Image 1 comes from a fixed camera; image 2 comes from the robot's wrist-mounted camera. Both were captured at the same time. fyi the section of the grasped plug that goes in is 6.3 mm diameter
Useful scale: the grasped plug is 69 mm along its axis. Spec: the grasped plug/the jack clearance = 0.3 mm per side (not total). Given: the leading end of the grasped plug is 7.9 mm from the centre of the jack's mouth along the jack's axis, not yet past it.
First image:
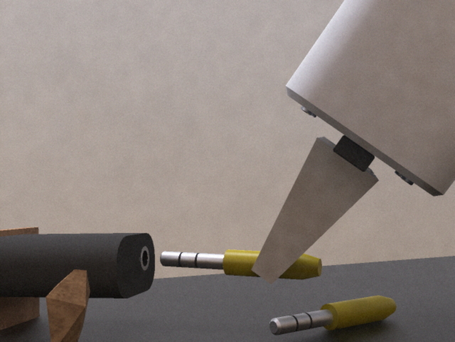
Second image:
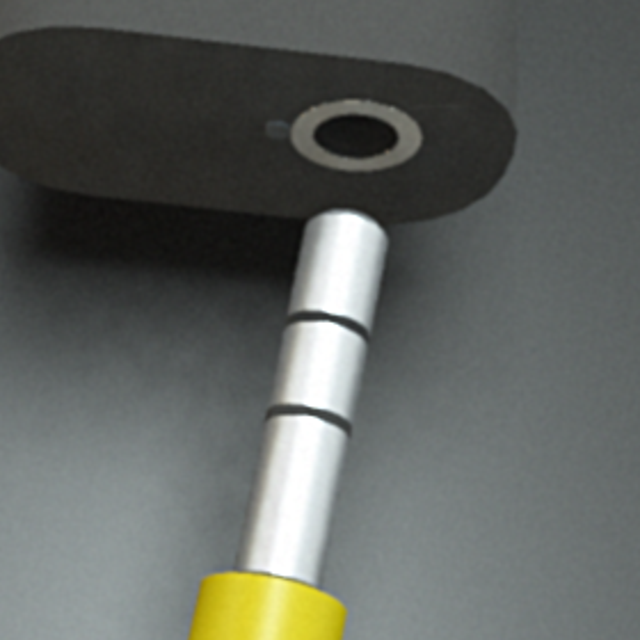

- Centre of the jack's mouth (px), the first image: x=144, y=258
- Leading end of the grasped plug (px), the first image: x=162, y=258
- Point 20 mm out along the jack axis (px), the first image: x=189, y=258
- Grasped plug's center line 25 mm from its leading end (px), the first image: x=216, y=261
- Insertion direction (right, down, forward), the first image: [-0.97, 0.03, 0.24]
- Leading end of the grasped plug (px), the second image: x=348, y=224
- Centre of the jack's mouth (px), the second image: x=355, y=136
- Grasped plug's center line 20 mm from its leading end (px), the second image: x=300, y=465
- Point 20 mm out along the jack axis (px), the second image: x=345, y=366
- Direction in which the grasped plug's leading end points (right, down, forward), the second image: [0.20, -0.88, 0.43]
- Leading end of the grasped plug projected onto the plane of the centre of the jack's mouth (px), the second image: x=352, y=136
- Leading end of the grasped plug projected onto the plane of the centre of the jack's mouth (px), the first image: x=144, y=258
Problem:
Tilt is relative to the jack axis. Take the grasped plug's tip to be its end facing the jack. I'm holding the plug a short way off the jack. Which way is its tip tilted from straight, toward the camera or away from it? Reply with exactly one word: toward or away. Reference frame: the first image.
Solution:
away
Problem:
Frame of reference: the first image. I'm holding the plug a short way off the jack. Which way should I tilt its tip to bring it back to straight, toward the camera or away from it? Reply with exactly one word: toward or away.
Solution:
toward
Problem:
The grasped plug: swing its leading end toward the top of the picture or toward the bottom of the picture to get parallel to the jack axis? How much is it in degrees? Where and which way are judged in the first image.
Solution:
3 deg down
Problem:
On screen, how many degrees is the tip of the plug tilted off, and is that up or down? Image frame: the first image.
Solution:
3°, up
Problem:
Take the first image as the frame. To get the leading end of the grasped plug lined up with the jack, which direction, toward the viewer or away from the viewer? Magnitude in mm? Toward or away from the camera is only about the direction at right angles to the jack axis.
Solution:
0.2 mm away
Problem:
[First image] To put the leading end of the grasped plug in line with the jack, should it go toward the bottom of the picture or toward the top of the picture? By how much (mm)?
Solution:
0.1 mm up
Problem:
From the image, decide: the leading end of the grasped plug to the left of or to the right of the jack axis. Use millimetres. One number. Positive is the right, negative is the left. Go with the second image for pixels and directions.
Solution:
-0.2
